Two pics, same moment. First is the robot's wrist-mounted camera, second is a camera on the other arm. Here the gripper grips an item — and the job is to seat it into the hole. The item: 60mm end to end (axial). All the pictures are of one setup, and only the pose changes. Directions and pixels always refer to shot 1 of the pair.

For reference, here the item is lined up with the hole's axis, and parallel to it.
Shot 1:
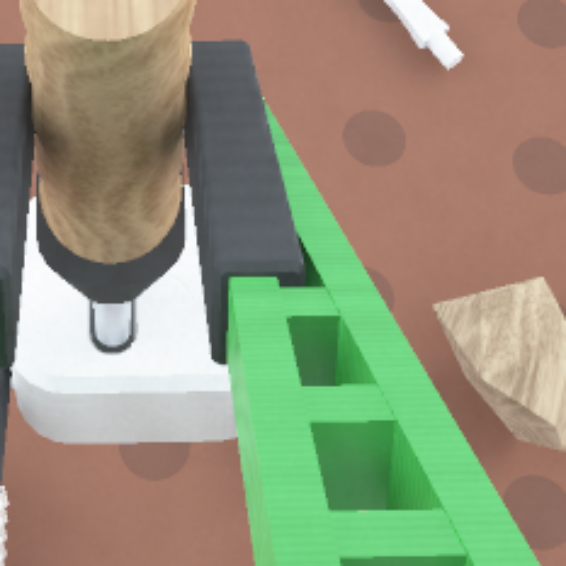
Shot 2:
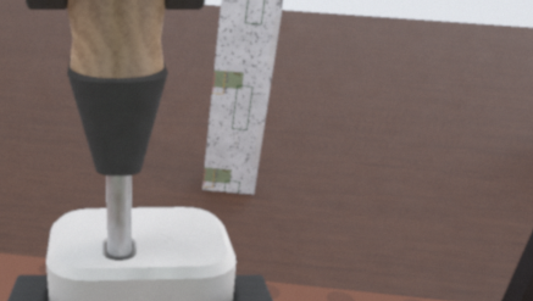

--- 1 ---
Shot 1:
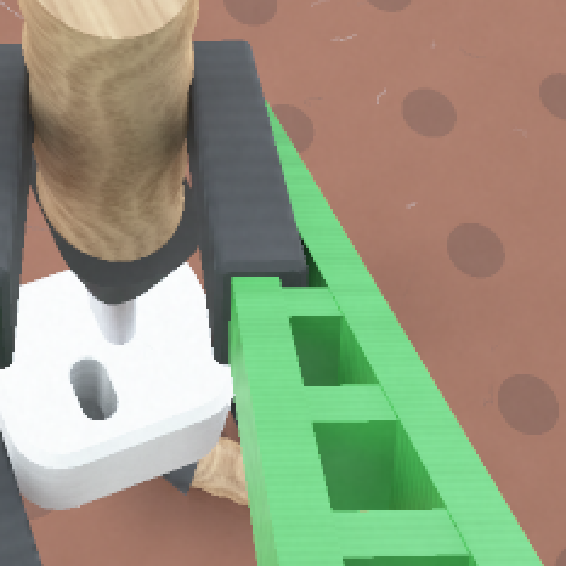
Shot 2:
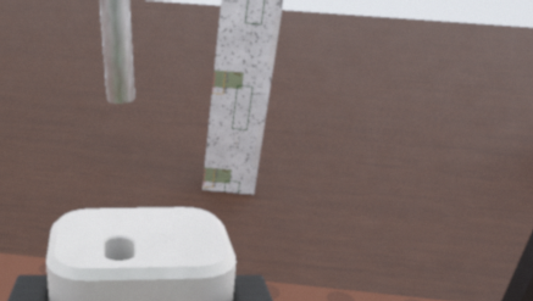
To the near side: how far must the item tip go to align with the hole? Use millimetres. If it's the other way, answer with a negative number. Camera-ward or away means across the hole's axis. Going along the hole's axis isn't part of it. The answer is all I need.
-2
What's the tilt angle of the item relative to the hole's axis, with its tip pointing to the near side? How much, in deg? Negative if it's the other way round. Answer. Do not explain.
-1
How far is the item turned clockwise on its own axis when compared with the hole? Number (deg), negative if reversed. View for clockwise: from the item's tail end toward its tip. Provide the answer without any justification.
-1
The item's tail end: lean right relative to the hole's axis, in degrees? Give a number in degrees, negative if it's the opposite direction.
-3
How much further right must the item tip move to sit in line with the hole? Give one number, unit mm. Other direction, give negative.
-1
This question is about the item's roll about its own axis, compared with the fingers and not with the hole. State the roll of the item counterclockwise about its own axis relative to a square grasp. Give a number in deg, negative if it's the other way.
22
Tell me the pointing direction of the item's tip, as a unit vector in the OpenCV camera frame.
[0.00, 0.56, 0.83]
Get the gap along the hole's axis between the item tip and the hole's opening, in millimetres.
25 mm

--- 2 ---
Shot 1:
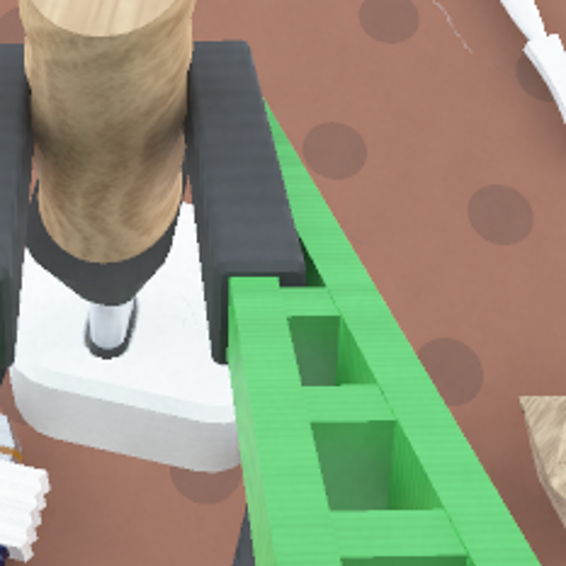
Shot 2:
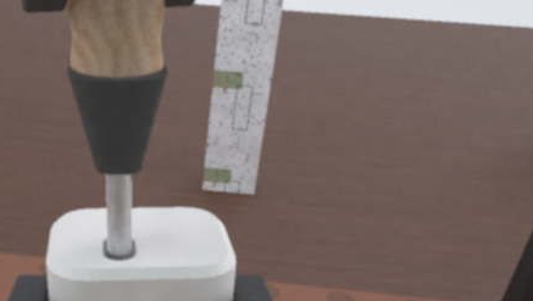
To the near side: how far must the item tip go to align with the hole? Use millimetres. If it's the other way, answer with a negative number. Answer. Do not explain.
0
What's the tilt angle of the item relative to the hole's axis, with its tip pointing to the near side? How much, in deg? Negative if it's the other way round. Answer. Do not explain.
0
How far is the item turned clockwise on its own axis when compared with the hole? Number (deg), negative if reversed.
0
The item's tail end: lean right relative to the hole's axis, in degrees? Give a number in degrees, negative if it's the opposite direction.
0
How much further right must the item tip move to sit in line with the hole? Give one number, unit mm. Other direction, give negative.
0
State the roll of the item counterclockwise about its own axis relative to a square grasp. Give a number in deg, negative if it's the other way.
-14
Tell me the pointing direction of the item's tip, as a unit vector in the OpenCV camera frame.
[0.00, 0.57, 0.82]
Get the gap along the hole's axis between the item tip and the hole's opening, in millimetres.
0 mm

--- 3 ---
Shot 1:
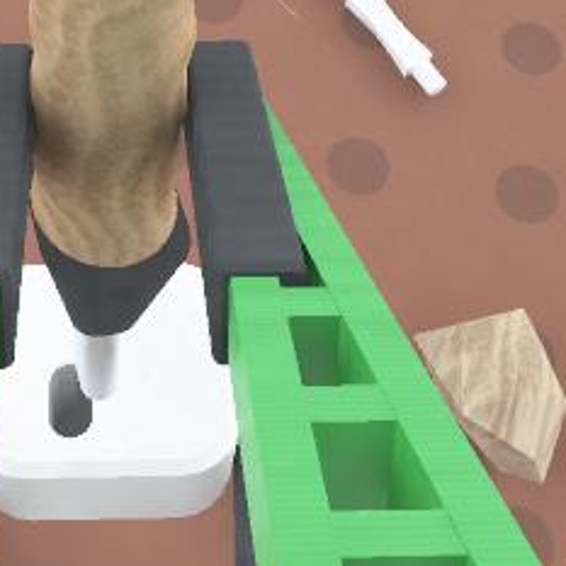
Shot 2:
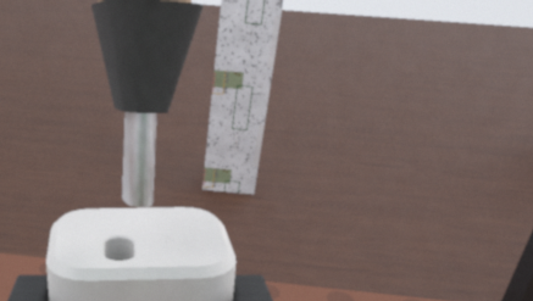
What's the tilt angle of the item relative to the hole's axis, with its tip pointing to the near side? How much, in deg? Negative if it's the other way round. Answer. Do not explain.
11
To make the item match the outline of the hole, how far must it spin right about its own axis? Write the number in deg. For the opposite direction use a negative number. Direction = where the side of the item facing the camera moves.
-12
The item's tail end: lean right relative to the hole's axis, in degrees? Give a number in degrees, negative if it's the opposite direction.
3
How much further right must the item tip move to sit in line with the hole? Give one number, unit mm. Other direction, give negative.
-3
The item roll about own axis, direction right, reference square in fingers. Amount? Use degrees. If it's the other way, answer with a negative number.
12
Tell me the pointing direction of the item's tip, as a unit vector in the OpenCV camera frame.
[-0.04, 0.70, 0.71]
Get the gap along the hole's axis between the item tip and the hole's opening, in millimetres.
8 mm
